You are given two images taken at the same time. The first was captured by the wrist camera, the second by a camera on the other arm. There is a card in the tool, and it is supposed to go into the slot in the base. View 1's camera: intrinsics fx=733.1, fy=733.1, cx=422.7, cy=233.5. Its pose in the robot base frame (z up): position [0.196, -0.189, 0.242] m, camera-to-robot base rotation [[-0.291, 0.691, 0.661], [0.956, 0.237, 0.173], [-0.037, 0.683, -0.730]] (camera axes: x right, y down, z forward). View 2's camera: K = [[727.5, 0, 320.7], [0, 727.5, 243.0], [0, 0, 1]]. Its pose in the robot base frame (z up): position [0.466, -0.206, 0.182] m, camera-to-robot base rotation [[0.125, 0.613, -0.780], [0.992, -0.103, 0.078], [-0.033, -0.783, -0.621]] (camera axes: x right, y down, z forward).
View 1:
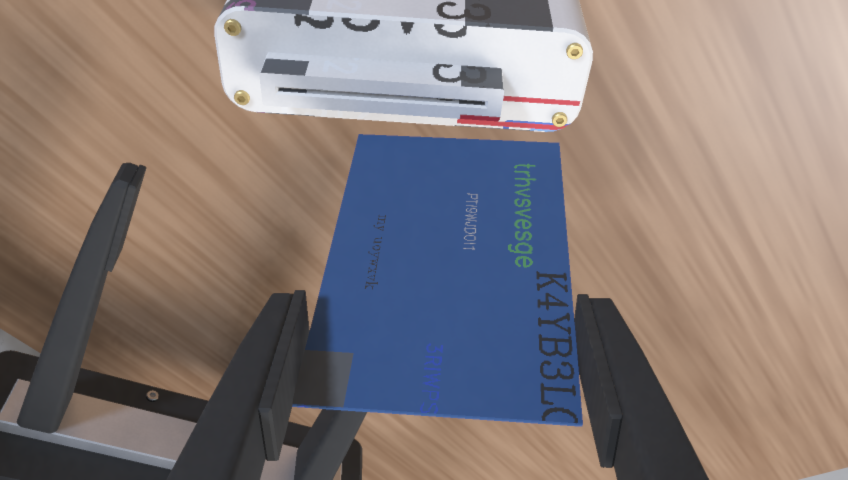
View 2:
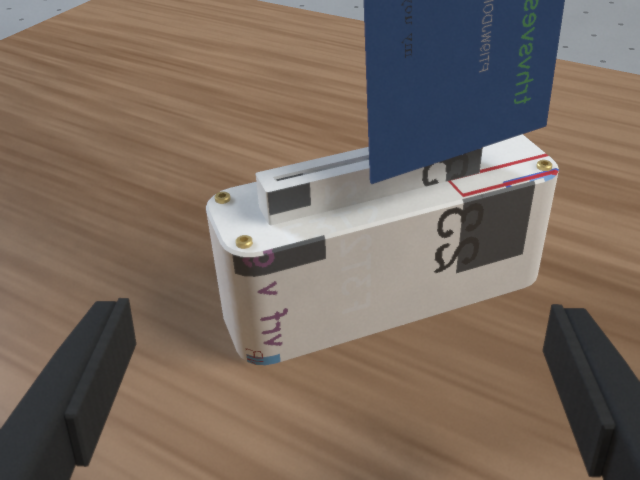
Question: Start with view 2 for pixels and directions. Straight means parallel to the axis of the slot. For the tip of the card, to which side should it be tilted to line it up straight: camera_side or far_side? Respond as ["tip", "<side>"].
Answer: ["tip", "camera_side"]

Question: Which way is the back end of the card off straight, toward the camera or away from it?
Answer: Toward the camera, by 2°.

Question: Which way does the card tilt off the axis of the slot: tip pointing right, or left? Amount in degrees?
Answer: 2° right

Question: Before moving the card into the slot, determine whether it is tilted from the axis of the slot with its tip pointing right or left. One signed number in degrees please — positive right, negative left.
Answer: 2

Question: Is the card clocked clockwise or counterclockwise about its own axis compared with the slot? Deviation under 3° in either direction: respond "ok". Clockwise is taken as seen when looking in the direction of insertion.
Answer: Counterclockwise
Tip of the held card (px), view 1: (458, 139)
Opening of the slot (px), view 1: (381, 97)
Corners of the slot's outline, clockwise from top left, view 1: (281, 88), (481, 102), (481, 106), (281, 92)
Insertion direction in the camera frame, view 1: [0.04, -0.68, 0.73]
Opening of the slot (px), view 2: (372, 156)
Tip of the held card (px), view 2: (461, 154)
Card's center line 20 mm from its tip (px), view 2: (465, 85)
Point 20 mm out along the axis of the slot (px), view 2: (373, 88)
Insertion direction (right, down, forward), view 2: [0.03, 0.78, 0.62]
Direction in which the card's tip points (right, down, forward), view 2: [0.07, 0.76, 0.64]
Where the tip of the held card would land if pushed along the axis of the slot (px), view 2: (460, 158)
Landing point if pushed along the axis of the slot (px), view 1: (458, 136)

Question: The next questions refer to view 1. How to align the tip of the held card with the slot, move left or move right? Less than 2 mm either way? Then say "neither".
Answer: Left

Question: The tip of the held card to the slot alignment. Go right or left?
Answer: Left
